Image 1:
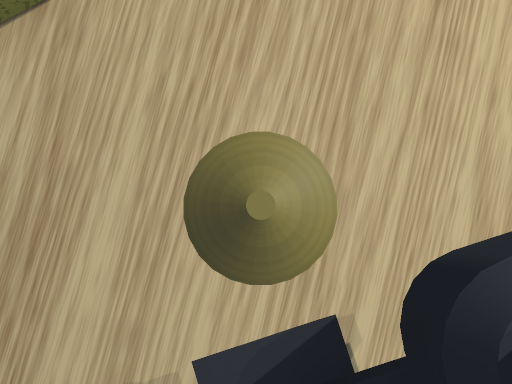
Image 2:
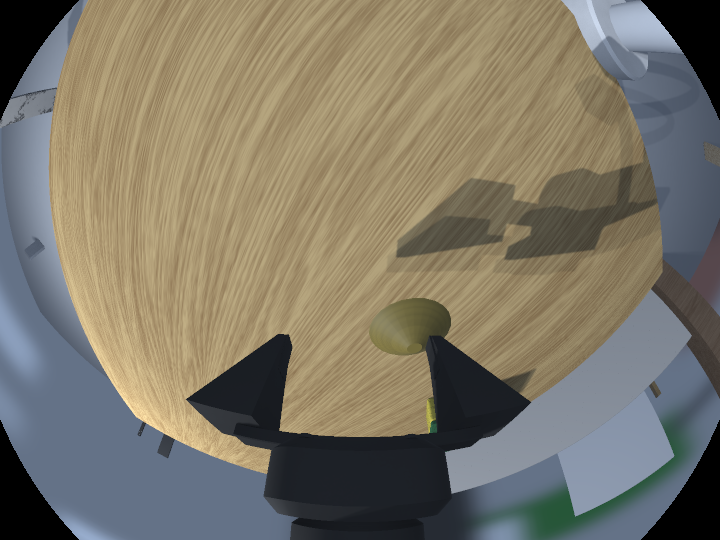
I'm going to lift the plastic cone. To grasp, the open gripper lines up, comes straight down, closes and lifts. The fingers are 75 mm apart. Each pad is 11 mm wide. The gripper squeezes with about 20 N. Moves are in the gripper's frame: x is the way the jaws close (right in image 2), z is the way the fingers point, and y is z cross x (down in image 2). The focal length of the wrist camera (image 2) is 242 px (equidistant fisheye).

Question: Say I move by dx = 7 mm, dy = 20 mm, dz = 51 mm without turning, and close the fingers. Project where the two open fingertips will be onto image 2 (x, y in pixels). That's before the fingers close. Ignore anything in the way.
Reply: [319, 307] and [418, 308]

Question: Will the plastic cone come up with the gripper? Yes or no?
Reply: No
